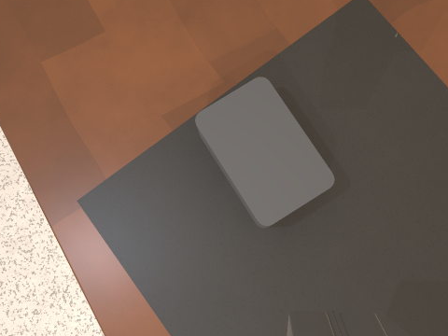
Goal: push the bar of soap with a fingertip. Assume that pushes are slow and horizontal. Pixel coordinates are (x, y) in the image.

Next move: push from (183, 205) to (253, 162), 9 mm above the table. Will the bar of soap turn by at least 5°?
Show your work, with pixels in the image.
In the image, it goes mostly right.
The center of mass is at (262, 154).
The push's line passes through the center of mass.
Pushing right, through the center of mass, slides it with almost no turn.
Answer: No
